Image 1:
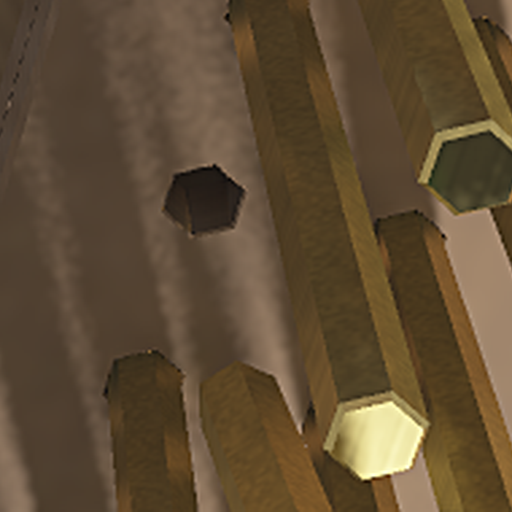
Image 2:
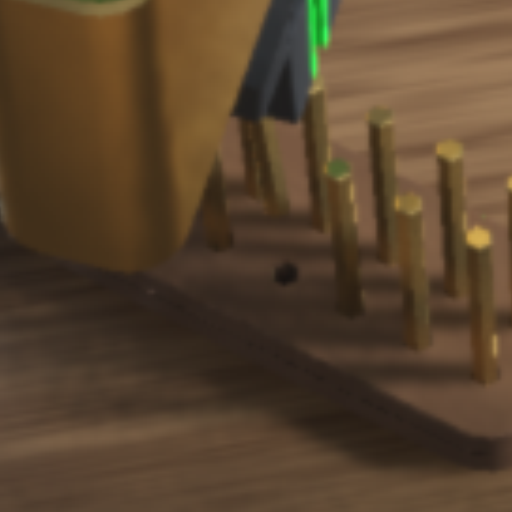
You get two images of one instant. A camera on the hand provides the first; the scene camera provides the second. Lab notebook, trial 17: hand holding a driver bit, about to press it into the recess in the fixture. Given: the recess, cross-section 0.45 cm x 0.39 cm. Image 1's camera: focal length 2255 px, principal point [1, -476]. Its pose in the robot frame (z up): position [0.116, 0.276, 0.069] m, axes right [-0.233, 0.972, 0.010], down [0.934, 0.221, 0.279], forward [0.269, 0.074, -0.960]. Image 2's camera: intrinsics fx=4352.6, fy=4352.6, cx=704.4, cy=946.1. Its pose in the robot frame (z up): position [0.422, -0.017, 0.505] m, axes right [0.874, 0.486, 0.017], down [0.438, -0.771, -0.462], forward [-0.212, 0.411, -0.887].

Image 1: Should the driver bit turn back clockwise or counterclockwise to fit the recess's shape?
clockwise
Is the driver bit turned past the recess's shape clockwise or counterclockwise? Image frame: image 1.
counterclockwise
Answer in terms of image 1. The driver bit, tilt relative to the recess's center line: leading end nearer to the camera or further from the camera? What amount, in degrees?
further, 5 degrees
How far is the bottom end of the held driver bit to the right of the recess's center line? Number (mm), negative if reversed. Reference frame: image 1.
0.0
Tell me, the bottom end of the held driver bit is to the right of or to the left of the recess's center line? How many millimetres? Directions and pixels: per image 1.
0.0 mm
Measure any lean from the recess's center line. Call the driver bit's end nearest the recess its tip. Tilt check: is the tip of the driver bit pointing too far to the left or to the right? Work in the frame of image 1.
left
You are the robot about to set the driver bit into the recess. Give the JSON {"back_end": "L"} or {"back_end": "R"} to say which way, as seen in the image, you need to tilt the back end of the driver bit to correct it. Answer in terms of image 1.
{"back_end": "L"}
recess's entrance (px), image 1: [204, 201]
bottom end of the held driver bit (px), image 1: [236, 397]
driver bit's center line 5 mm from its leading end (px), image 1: [260, 459]
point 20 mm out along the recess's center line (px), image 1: [246, 452]
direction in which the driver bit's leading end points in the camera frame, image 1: [-0.11, -0.17, 0.98]
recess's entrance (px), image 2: [285, 273]
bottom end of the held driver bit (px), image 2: [277, 208]
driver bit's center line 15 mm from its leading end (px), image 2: [263, 136]
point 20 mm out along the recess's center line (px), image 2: [275, 192]
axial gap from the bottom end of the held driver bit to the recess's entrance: 16.2 mm
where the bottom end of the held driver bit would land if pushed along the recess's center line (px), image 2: [285, 273]
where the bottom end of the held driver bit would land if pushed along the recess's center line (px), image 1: [203, 202]
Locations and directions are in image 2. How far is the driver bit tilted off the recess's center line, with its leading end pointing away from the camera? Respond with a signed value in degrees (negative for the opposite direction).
-8
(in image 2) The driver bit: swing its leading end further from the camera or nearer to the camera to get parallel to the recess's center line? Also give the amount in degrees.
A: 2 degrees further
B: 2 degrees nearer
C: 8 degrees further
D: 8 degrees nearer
C
